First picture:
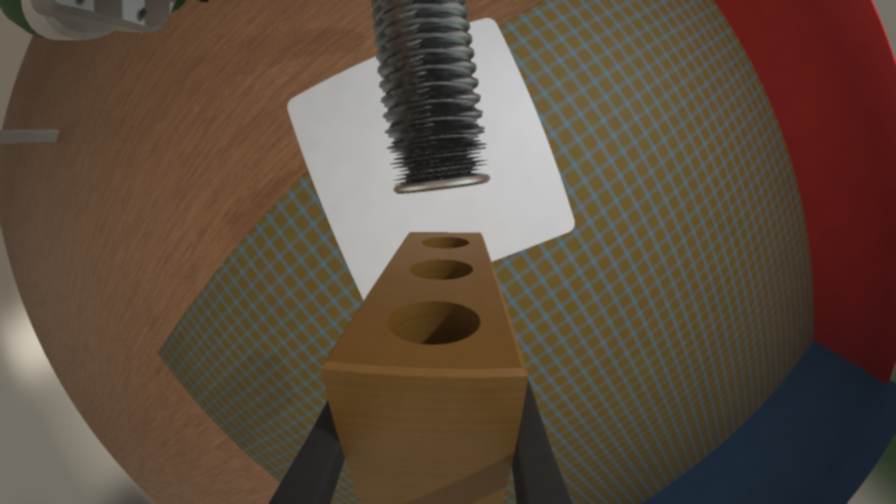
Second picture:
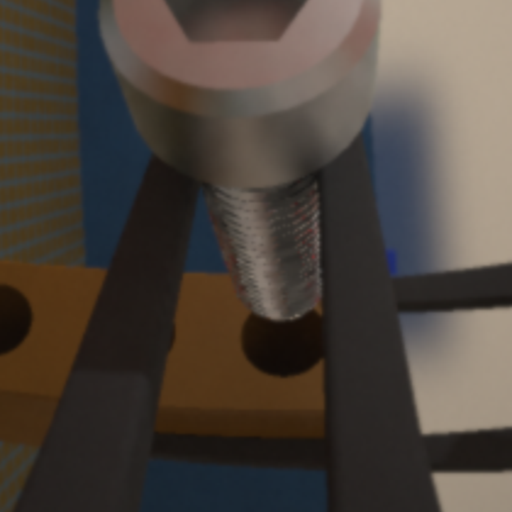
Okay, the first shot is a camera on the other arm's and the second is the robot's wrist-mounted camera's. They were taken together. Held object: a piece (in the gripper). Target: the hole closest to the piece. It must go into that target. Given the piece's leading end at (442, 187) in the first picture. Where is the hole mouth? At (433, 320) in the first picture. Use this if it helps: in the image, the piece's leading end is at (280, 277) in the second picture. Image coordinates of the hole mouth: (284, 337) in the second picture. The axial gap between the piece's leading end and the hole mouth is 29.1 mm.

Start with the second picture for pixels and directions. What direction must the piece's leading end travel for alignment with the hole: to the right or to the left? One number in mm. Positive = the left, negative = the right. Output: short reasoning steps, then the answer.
Tip at (280, 277), hole at (284, 337)
Gap along the axis ≈ 29.1 mm
Pushed straight in, it lands at (284, 329)
Its miss has a component of 0.7 px to the right
Scale that way ≈ 4.25 px/mm
Offset = 0.7 / 4.25 = 0.2 mm
So: 0.2
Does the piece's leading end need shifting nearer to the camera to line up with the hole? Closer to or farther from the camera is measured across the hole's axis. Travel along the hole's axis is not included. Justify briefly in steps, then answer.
The second picture: tip at (280, 277), hole at (284, 337)
The first picture: tip at (442, 187), hole at (433, 320)
Let g be the gap along the axis, d the offset away from the second picture's camera, and s the offset to the right in the second picture
s ≈ 0.2 mm
In the second picture it looks 12.7 mm out along the axis: 0.37 g + 0.93 d = 12.7
In the first picture it looks 25.7 mm out along the axis: 0.89 g - 0.47 s = 25.7
Solving: g = 29.0 mm, d = 2.1 mm
So: yes
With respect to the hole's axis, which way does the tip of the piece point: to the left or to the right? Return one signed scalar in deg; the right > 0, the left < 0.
1
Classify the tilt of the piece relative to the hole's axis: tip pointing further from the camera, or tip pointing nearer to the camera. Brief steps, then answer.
If it were straight, the piece would be seen about 26° from end-on
It's seen about 19° from end-on
Its tail end leans 26 - 19 = 7° nearer to the camera, so its tip points further from the camera
So: further
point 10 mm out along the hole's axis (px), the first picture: (432, 278)
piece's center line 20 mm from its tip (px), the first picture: (429, 88)
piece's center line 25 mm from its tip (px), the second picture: (273, 233)
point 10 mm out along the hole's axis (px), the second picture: (283, 321)
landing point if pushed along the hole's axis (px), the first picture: (443, 320)
